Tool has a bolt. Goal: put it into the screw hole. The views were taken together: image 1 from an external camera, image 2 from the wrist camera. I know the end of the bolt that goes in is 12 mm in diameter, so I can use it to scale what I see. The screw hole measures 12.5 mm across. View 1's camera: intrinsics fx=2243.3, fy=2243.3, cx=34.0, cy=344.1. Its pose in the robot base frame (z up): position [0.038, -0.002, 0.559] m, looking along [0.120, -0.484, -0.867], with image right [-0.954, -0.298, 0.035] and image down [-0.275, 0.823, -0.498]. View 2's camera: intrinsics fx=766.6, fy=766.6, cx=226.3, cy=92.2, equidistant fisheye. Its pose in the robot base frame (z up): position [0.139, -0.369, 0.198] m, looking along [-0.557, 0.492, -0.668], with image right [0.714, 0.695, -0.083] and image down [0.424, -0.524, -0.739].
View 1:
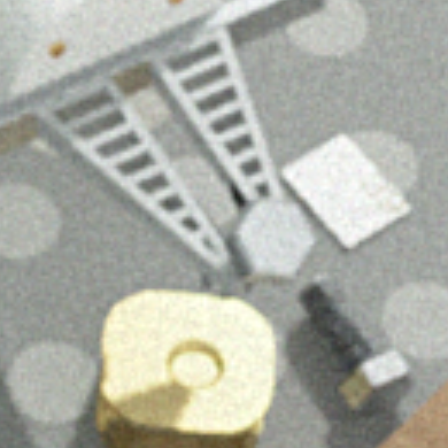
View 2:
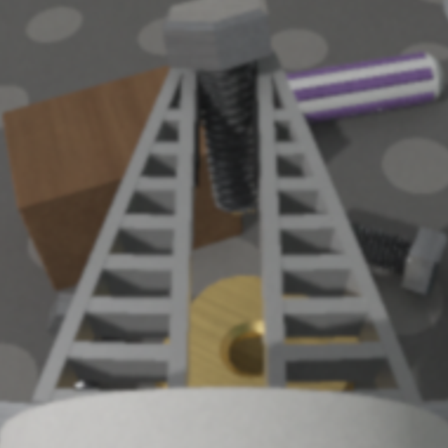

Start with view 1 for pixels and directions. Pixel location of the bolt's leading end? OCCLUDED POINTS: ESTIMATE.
(221, 279)
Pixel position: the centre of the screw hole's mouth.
(195, 363)
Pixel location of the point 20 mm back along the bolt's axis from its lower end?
(247, 258)
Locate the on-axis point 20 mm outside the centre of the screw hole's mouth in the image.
(203, 326)
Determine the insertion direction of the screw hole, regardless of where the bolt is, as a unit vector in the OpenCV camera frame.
[-0.03, 0.50, 0.87]
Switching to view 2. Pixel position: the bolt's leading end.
(243, 198)
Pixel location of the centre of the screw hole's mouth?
(252, 349)
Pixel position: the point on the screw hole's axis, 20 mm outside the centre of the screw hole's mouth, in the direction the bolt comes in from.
(247, 307)
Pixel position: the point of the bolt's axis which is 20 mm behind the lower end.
(229, 108)
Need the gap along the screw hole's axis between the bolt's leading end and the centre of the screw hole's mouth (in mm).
53 mm
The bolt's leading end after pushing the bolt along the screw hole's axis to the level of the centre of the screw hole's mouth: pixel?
(257, 330)
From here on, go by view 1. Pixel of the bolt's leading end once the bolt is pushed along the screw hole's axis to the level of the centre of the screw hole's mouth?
(200, 381)
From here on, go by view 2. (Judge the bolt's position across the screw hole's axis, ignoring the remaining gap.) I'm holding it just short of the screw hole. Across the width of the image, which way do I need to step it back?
To the left.
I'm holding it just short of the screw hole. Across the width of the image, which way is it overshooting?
To the right.
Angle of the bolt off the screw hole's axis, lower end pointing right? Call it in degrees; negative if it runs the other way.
2
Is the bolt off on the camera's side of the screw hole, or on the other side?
the other side
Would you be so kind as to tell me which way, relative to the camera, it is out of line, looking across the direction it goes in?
Away from the camera
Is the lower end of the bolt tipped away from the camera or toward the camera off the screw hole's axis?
Toward
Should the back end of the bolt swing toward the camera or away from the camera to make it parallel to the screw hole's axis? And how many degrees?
Toward, 20°
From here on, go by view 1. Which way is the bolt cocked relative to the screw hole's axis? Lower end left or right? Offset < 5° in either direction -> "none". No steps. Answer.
Left
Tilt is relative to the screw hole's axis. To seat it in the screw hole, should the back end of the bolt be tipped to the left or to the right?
left
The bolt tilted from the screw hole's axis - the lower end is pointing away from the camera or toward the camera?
Away
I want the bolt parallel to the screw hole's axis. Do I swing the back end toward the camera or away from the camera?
Away
